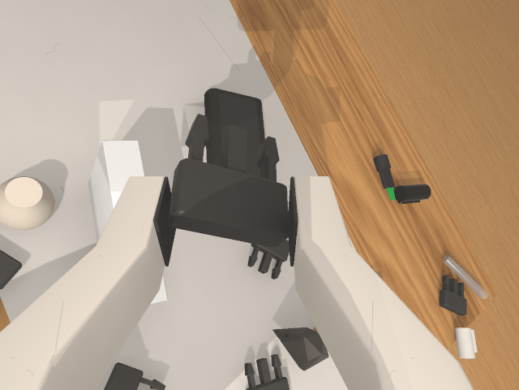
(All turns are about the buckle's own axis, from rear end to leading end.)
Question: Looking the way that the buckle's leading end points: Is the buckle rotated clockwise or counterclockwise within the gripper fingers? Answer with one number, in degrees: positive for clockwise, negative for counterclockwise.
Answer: 26.5

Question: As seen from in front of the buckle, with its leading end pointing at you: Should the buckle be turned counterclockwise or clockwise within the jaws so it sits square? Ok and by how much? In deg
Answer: clockwise, 26.5°

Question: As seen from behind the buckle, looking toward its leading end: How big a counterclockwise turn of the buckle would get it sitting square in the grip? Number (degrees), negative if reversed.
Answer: 26.5
